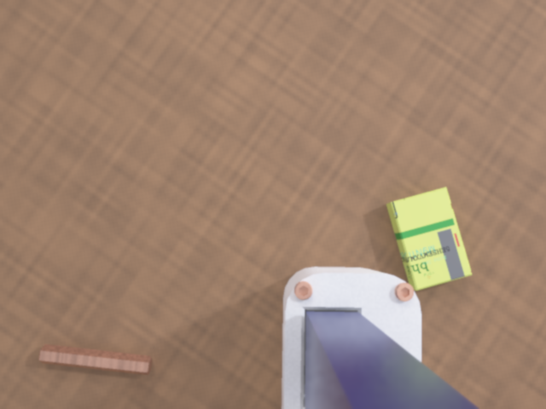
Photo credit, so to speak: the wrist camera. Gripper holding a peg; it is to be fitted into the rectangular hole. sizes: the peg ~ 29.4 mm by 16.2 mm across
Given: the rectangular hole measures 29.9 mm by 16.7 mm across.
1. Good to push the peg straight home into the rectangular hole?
Yes. It's lined up and straight, so guide it straight in.

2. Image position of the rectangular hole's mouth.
x=331, y=359

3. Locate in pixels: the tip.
x=331, y=359

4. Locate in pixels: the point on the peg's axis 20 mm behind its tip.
x=340, y=377

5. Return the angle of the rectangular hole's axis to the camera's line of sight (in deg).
14

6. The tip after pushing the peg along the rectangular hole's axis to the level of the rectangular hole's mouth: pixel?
x=331, y=358

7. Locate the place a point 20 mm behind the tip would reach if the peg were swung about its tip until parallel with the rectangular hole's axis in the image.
x=340, y=377

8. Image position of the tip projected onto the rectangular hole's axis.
x=331, y=360
